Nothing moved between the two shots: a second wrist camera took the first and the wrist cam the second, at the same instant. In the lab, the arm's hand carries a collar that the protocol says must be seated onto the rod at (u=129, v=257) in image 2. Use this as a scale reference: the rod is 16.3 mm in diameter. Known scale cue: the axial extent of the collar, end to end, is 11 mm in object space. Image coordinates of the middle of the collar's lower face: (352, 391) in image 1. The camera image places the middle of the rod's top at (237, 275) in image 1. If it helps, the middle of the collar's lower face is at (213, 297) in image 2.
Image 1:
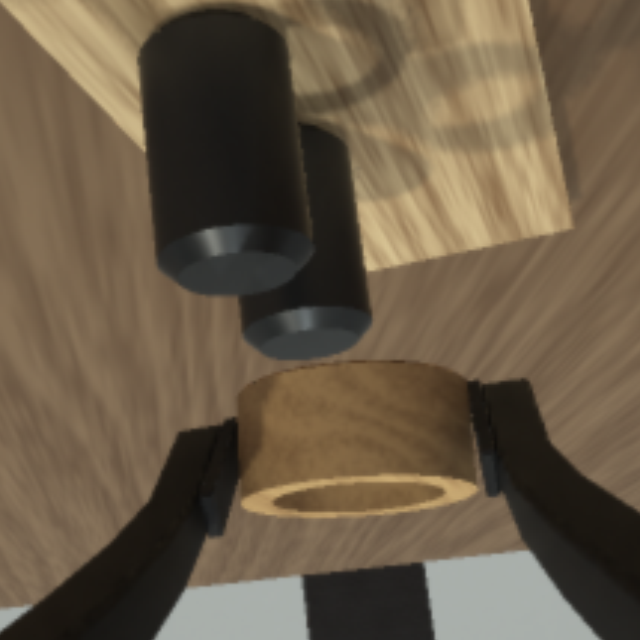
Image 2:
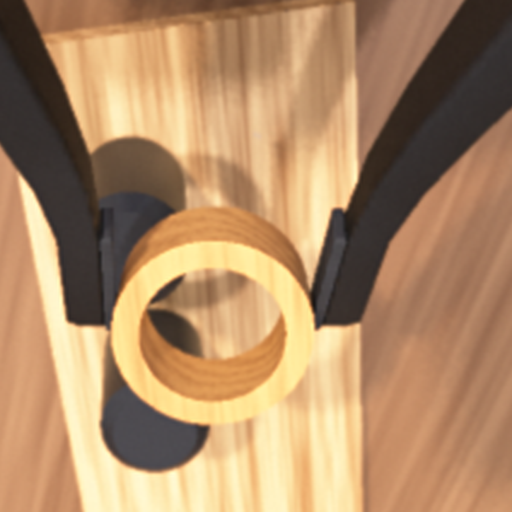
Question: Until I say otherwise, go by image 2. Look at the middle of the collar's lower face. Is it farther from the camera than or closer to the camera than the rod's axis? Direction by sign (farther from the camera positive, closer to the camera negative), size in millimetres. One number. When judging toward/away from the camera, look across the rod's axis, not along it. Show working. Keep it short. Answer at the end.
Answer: Image 2: leading end at (213, 297), rod at (129, 257)
Image 1: leading end at (352, 391), rod at (237, 275)
Let g be the gap along the axis, d the offset away from image 2's camera, and s the offset to the right in image 2
s ≈ 10.3 mm
In image 2 it looks 4.4 mm out along the axis: 0.38 g + 0.92 d - 0.08 s = 4.4
In image 1 it looks 12.5 mm out along the axis: 0.93 g + 0.35 d - 0.08 s = 12.5
Solving: g = 14.4 mm, d = -0.3 mm
Answer: -0.3
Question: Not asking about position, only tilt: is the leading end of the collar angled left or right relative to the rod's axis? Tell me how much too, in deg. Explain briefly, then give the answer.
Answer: Leading end at (213, 297)
10 mm back along its center line: (212, 335)
If it were straight, that would be at (218, 334)
The difference has a component of 6.0 px left
At about 8.83 px/mm, that's 6.0 / 8.83 = 0.7 mm
Its back end leans asin(0.7 / 10) = 4° that way, so its leading end points right
Answer: right, 4 degrees
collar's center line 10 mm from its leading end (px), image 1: (358, 491)
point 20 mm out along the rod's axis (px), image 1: (258, 463)
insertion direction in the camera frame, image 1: [-0.13, -0.96, 0.26]
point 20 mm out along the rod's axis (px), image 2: (128, 325)
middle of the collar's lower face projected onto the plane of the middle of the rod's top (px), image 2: (207, 250)
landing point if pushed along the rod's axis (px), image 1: (334, 255)
